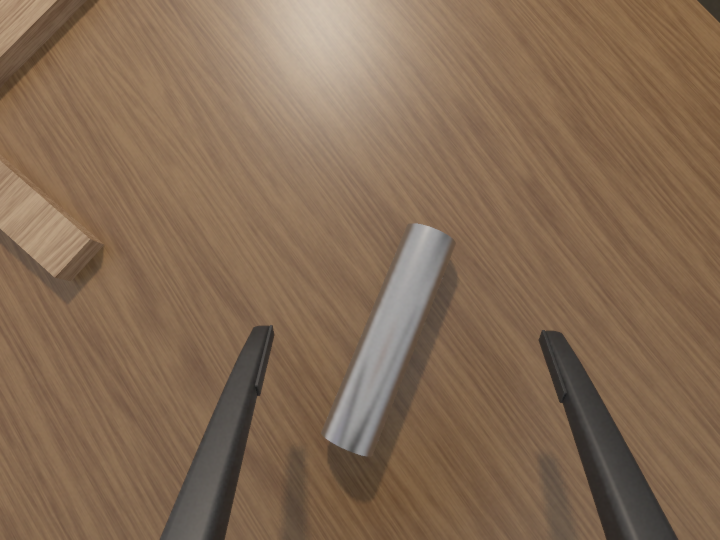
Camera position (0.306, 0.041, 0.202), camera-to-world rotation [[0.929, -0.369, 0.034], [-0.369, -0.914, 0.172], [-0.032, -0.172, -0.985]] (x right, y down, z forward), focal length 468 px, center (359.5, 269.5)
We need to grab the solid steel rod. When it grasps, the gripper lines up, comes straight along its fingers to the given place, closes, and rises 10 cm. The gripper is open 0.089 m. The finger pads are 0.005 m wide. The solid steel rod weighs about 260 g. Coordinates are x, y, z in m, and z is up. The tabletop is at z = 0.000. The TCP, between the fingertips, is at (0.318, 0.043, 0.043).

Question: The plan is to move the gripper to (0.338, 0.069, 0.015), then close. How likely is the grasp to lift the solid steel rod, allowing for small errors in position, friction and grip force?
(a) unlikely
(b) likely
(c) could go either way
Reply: c
